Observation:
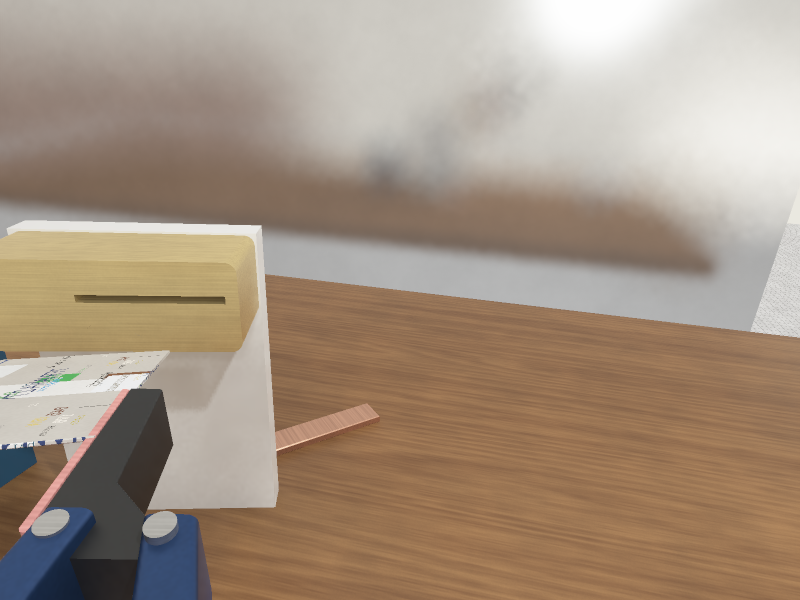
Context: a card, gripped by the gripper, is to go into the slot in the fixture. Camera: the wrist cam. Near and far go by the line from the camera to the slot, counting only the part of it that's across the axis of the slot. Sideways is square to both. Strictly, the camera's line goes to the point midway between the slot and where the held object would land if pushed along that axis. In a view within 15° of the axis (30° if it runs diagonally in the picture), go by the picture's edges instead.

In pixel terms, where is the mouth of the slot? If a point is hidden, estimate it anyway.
(150, 299)
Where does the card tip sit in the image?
(79, 356)
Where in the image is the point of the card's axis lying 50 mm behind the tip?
(9, 397)
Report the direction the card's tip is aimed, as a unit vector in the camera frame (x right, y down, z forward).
[-0.27, -0.08, 0.96]
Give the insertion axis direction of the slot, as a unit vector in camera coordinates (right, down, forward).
[-0.07, -0.40, 0.92]
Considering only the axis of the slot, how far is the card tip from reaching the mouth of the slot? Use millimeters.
37.7 mm
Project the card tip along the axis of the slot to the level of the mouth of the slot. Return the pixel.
(127, 308)
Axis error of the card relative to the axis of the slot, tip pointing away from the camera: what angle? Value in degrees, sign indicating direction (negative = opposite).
21
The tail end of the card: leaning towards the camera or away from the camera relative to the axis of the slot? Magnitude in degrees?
Towards, 21°
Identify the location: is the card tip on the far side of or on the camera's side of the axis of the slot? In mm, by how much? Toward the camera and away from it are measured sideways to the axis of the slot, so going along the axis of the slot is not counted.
Far side, 9.3 mm
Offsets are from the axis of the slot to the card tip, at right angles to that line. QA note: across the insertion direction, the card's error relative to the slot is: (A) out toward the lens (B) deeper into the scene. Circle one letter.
B
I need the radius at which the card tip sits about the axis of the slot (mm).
10.1 mm
